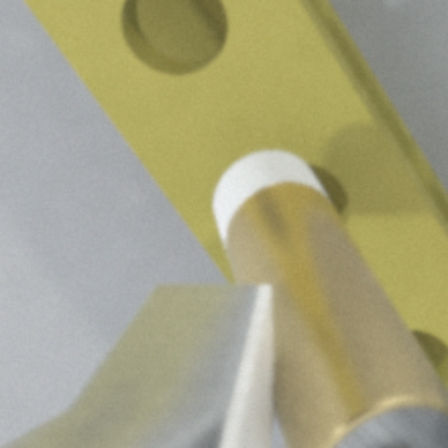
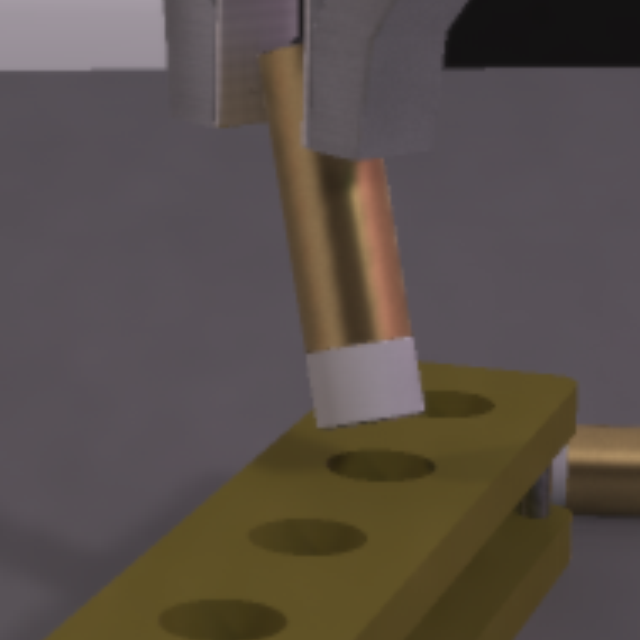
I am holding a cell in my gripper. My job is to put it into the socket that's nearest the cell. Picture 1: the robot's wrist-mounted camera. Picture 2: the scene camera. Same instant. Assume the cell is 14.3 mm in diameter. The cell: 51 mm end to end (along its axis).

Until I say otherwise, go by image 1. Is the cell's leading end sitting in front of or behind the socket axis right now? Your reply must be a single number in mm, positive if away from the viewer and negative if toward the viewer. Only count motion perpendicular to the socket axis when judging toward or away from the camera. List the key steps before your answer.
Image 1: tip at [266, 197], socket at [300, 209]
Image 2: tip at [371, 422], socket at [380, 465]
Let g be the gap along the axis, d the offset away from image 1's camera, and s the offset to the right in image 1
s ≈ -5.1 mm
In image 1 it looks -0.8 mm out along the axis: 0.44 g + 0.9 d + 0.04 s = -0.8
In image 2 it looks 5.6 mm out along the axis: 0.96 g + 0.14 d + 0.25 s = 5.6
Solving: g = 7.8 mm, d = -4.5 mm
Answer: -4.5

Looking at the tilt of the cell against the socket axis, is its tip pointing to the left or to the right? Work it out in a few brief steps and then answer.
Tip at [266, 197]
30 mm back along its center line: [324, 326]
If it were straight, that would be at [228, 326]
The difference has a component of 93.9 px to the right
At about 9.93 px/mm, that's 93.9 / 9.93 = 9.5 mm
Its rear end leans asin(9.5 / 30) = 18° that way, so its tip points to the left
Answer: left
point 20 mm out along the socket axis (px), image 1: [286, 280]
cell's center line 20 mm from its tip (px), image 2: [347, 271]
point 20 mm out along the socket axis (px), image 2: [384, 320]
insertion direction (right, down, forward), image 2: [-0.03, 0.97, 0.24]
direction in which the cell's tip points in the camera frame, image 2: [0.16, 0.99, -0.02]
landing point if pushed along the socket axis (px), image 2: [369, 479]
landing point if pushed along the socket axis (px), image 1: [272, 174]

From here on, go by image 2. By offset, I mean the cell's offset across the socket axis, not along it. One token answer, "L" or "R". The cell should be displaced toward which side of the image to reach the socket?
R
